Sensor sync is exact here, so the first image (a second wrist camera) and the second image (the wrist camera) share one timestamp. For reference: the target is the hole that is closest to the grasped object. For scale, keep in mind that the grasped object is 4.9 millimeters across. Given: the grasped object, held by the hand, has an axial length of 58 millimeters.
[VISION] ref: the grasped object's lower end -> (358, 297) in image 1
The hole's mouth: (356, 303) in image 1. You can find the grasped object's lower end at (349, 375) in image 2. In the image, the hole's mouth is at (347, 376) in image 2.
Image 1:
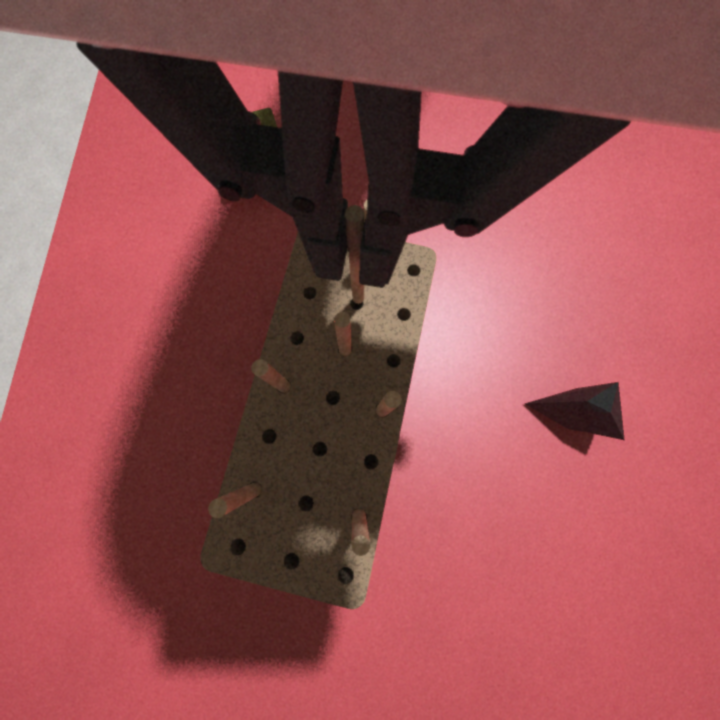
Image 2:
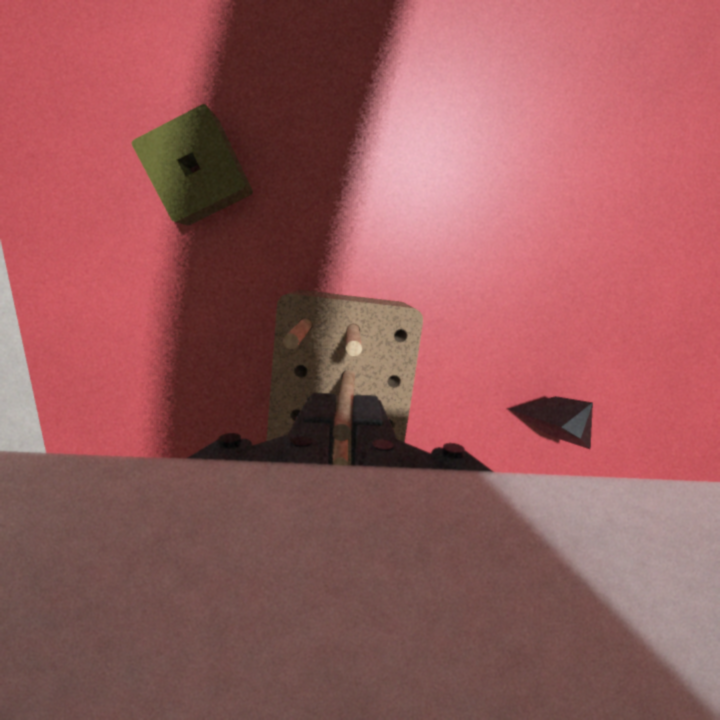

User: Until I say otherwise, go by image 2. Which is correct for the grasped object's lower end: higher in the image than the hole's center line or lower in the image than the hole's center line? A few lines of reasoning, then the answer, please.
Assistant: Tip at (349, 375), hole at (347, 376)
Gap along the axis ≈ 3.4 mm
Pushed straight in, it lands at (349, 373)
Its miss has a component of 3.1 px up in the image
Scale that way ≈ 2.33 px/mm
Offset = 3.1 / 2.33 = 1.3 mm
Answer: Higher

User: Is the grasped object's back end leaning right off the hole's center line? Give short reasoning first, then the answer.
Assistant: Tip at (349, 375)
50 mm back along its center line: (343, 421)
If it were straight, that would be at (348, 421)
The difference has a component of 5.3 px left
At about 3.57 px/mm, that's 5.3 / 3.57 = 1.5 mm
Its back end leans asin(1.5 / 50) = 2° that way, so its tip points right
Answer: No
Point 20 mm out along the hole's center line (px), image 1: (357, 283)
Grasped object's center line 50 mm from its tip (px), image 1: (355, 229)
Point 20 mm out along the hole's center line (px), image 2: (347, 390)
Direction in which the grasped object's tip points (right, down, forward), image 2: [0.02, -0.20, 0.98]
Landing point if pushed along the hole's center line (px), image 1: (358, 300)
